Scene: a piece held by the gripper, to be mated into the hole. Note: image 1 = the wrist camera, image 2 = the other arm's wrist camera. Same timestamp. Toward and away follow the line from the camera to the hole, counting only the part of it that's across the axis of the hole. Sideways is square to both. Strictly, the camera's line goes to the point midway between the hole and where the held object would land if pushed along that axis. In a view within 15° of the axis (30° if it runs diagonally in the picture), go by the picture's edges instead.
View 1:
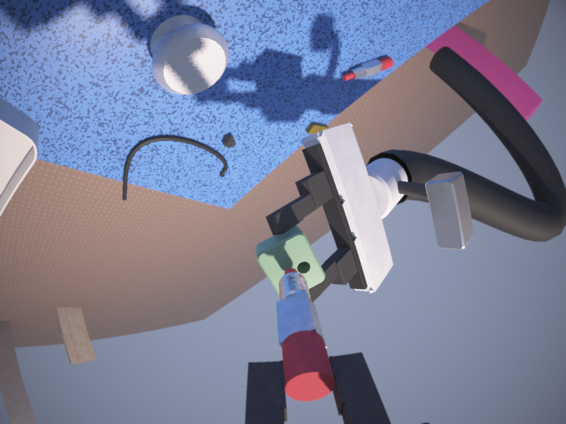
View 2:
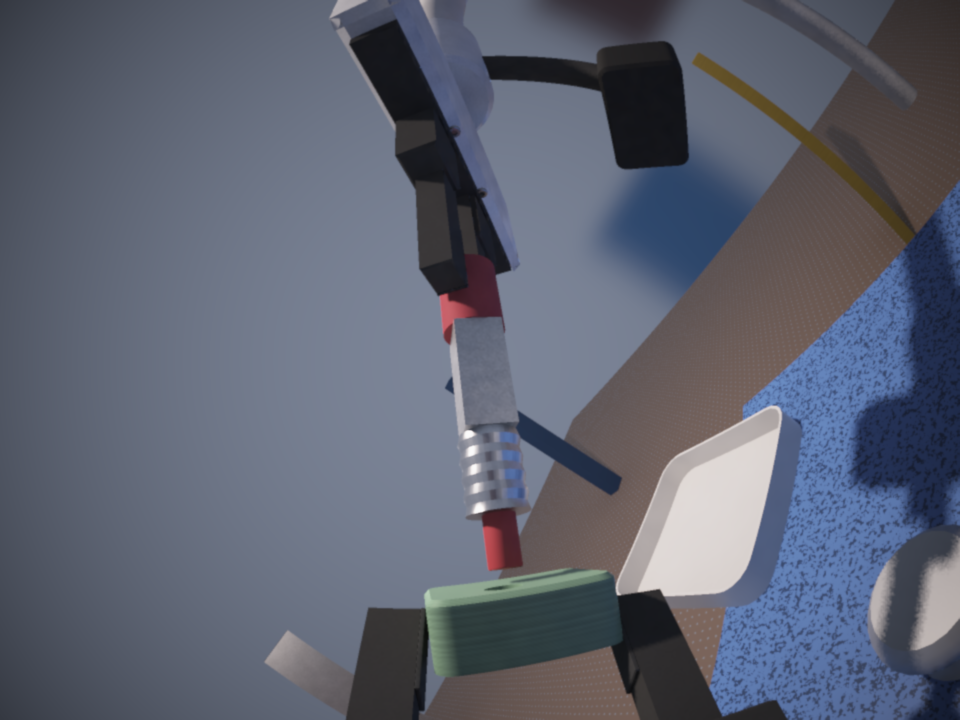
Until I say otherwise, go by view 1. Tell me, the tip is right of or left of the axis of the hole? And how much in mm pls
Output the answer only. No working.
9 mm left
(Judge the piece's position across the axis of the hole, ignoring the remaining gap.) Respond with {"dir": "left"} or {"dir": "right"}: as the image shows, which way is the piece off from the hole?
{"dir": "left"}
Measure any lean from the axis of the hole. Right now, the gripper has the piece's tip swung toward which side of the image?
Right
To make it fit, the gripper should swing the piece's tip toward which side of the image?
Left
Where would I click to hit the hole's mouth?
(303, 267)
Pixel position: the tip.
(290, 273)
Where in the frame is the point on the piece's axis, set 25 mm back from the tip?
(294, 294)
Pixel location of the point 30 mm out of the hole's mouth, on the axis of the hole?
(315, 290)
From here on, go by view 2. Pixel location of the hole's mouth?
(503, 587)
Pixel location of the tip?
(505, 568)
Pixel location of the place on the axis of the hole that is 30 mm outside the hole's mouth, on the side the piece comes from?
(486, 459)
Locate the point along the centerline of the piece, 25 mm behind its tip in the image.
(492, 472)
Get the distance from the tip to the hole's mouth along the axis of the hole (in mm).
4
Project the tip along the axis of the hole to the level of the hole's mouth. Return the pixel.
(507, 582)
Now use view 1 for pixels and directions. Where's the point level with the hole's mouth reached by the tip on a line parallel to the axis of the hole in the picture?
(289, 271)
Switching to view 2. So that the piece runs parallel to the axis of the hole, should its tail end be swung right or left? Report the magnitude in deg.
0 deg
